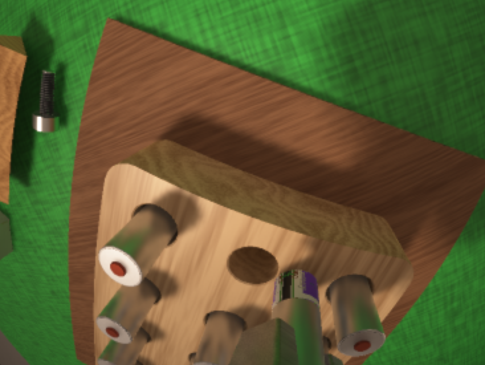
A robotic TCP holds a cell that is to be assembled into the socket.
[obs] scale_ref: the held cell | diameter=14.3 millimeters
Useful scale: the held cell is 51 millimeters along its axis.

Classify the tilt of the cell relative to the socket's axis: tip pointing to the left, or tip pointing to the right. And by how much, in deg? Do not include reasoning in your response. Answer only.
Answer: 0.0 deg
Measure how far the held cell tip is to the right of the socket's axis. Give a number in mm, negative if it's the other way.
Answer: 15
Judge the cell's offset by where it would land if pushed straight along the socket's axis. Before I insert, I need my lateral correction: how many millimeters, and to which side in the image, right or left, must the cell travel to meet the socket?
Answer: 15 mm, left
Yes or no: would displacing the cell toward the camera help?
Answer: Yes
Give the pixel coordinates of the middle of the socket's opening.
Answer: (253, 267)
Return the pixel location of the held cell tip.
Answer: (296, 284)
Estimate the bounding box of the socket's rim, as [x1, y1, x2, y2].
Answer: [228, 247, 278, 284]
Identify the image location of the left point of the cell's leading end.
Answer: (274, 282)
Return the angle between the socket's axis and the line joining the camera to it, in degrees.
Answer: 39.7 deg
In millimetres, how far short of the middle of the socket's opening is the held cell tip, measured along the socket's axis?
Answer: 2 mm
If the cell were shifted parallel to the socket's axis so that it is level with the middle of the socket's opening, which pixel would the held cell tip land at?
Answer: (296, 280)
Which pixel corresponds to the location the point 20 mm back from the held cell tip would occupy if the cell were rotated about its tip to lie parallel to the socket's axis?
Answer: (296, 327)
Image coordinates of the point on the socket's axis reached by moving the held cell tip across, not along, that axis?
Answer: (252, 271)
